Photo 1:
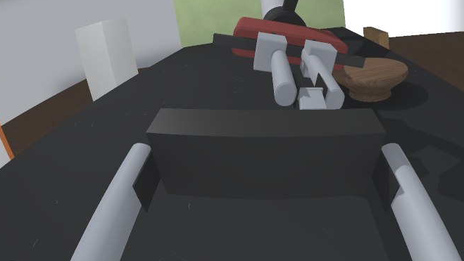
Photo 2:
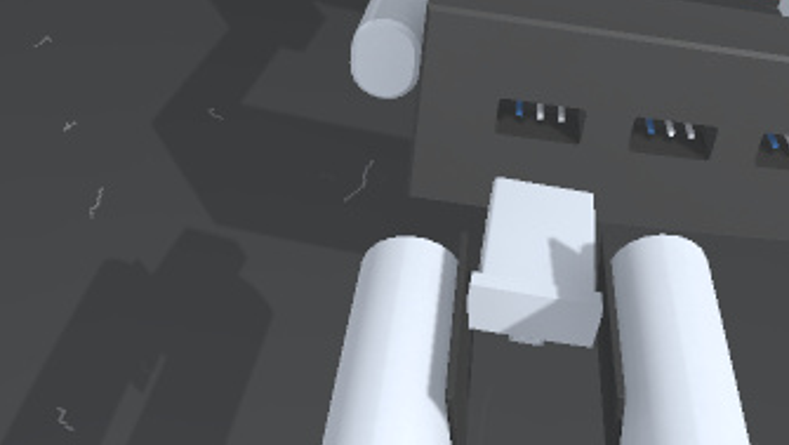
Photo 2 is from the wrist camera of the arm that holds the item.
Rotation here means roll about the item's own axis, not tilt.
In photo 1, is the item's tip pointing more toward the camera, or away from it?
Toward

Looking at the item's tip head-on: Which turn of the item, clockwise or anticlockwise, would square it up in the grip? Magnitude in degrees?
Clockwise, 11°
